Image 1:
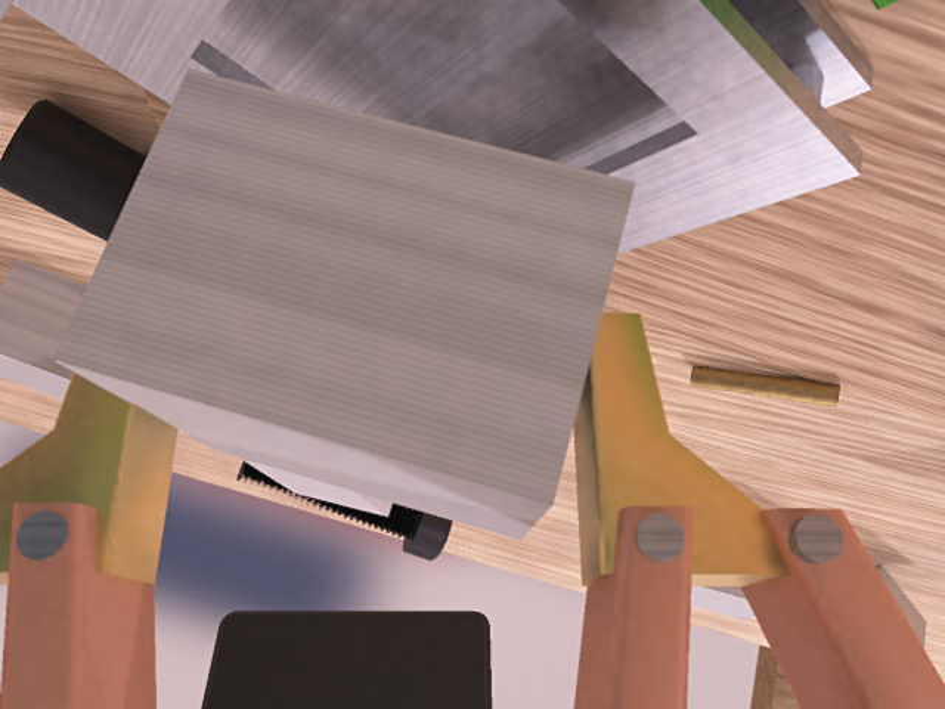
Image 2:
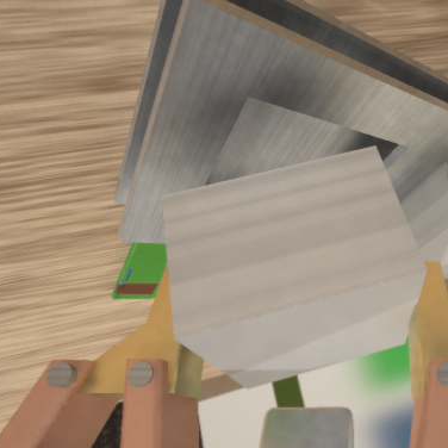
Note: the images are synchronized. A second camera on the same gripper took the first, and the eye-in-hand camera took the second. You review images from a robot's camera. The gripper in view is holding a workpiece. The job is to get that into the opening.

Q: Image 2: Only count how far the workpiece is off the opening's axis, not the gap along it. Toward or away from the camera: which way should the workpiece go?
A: Away from the camera

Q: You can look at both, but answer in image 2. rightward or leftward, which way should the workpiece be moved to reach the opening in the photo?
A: rightward

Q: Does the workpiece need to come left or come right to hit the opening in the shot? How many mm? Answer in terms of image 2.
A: Right, 4.3 mm

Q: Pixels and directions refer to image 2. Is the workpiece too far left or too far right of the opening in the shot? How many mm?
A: Left, 4.3 mm

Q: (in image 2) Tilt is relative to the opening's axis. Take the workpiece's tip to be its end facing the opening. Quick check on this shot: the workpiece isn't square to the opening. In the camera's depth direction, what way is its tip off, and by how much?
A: Away from the camera, 5°
